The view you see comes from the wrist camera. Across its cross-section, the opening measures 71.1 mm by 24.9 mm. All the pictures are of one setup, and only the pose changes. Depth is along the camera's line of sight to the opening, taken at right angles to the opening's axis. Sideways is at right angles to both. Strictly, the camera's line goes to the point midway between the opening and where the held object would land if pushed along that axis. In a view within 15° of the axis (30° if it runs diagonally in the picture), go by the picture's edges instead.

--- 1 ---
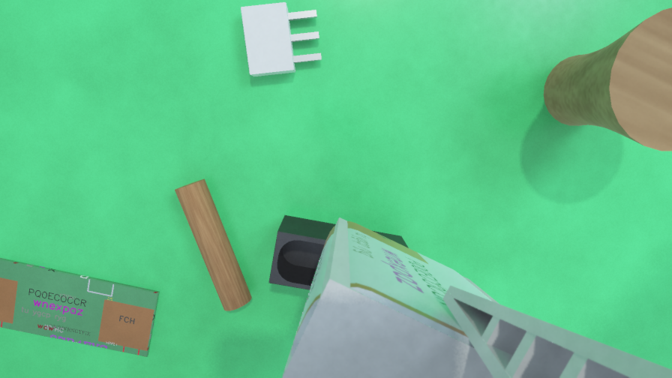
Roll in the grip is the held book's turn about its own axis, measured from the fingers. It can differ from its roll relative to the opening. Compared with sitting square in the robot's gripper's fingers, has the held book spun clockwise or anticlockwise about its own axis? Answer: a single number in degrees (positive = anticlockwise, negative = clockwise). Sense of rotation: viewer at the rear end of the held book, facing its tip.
0

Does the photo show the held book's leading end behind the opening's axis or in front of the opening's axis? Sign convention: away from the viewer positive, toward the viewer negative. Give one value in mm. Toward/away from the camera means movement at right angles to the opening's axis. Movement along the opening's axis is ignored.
-7.4

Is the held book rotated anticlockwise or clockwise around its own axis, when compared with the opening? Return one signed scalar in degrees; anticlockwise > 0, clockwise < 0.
-15

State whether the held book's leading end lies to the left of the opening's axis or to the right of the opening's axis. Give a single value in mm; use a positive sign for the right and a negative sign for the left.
26.5
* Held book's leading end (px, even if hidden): (393,267)

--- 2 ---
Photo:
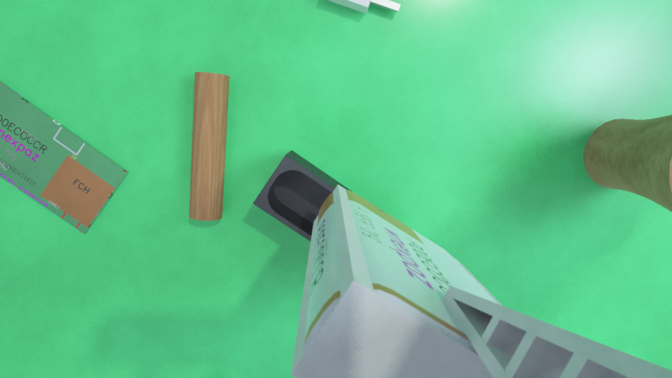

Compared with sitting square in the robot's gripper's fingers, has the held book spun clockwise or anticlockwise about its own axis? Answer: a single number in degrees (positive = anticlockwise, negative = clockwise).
-7

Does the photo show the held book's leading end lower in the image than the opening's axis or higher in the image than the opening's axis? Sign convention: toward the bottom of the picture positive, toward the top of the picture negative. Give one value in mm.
4.9

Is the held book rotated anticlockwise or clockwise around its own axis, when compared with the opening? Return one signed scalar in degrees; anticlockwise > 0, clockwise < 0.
2

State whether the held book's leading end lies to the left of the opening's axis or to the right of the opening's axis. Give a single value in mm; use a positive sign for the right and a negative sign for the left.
25.5
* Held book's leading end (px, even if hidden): (385,240)

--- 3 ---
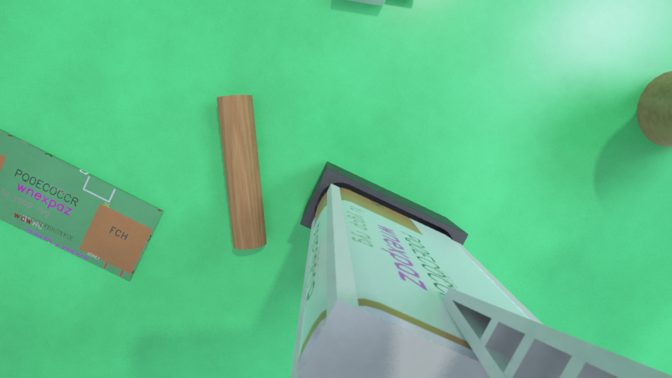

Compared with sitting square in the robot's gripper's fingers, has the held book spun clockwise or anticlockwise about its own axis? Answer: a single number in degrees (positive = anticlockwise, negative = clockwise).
0

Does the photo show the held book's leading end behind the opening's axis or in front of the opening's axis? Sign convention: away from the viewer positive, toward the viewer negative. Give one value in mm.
0.1

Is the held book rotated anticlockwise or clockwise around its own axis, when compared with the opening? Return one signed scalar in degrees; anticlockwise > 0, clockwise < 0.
0

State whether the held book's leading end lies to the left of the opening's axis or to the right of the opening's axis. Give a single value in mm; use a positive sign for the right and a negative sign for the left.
-0.4
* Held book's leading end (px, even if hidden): (385,233)

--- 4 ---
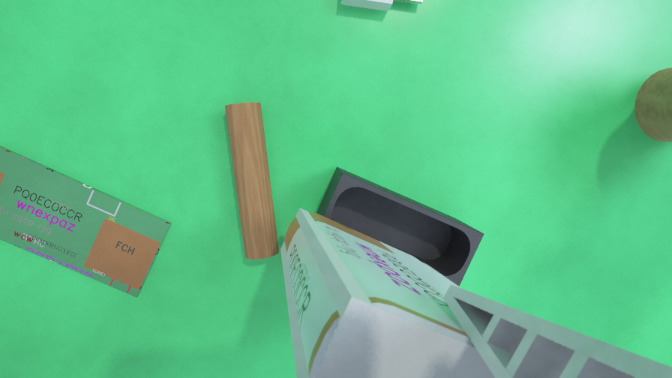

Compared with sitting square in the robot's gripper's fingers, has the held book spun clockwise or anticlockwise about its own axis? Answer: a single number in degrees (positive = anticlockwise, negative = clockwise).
0

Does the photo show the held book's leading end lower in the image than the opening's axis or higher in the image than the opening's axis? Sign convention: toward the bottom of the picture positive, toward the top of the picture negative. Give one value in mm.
10.1

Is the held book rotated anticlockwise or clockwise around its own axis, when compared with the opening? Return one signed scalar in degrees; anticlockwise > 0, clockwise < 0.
-2

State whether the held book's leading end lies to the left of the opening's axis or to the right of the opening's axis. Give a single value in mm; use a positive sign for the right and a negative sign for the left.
-23.4
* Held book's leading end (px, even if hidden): (355,256)

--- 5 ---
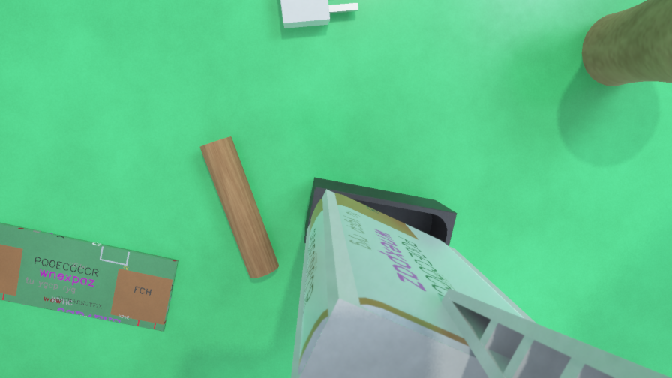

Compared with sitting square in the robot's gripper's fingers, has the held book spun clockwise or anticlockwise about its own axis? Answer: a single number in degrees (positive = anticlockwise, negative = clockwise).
0

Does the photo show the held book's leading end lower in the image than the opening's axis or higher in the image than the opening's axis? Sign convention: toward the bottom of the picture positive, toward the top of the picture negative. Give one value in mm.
-0.8

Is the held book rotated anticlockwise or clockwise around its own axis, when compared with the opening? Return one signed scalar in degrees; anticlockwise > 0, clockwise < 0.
-14

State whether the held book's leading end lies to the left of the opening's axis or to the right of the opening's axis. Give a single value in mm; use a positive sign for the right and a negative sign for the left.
-4.0
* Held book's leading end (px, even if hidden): (381,238)
